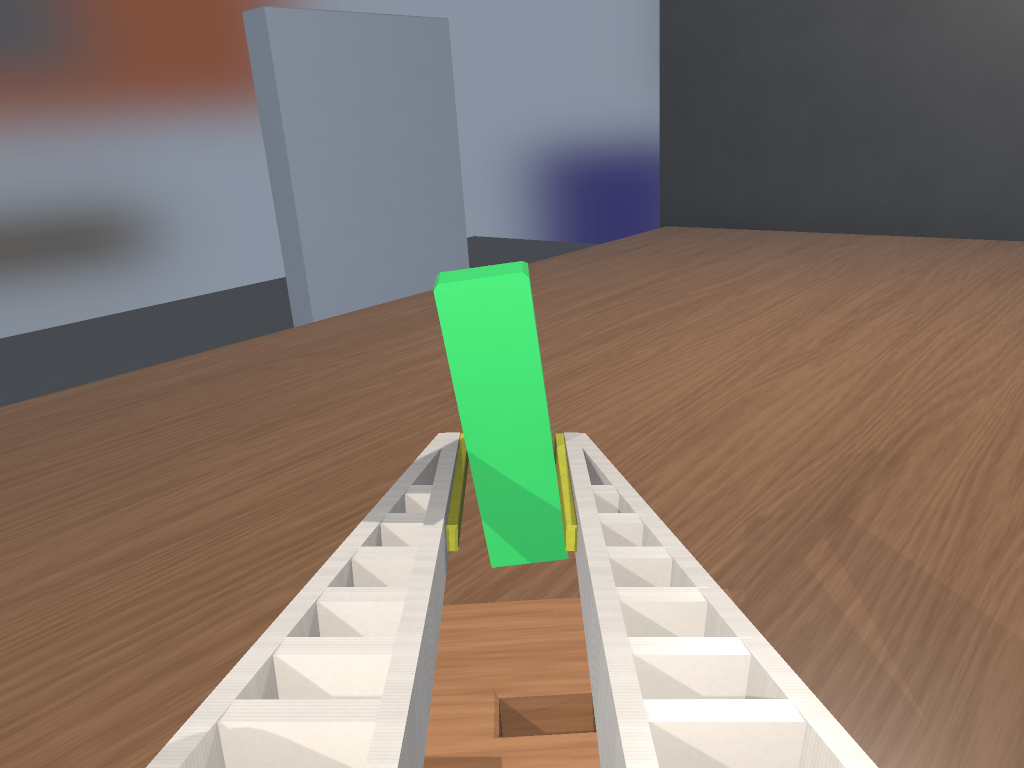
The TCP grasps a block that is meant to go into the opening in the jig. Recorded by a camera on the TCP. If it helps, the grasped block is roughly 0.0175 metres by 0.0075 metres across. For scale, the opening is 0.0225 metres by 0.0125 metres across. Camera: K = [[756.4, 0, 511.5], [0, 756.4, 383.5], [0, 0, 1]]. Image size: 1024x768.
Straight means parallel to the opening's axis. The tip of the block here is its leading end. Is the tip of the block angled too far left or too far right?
Too far right
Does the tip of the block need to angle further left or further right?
Further left
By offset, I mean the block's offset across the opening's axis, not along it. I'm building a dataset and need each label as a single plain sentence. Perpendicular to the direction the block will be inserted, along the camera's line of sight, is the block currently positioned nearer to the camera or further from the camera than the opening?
It is positioned further from the camera.
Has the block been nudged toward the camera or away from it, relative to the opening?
Away from it
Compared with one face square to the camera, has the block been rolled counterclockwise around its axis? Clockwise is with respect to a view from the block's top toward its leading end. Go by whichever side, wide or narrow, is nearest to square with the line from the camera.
No
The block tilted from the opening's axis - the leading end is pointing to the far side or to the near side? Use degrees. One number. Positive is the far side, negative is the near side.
11
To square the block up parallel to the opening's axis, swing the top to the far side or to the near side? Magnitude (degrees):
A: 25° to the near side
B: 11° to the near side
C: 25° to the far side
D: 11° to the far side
D
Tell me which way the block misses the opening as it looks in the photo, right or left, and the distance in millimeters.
Left, 1.5 millimeters
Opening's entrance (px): (546, 711)
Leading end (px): (529, 554)
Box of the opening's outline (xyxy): [498, 689, 597, 734]
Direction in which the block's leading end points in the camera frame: [0.14, 0.86, 0.50]
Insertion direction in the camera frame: [0.07, 0.94, 0.33]
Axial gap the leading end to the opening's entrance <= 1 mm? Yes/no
No
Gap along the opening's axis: 36.4 mm
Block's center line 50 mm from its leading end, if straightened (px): (516, 346)
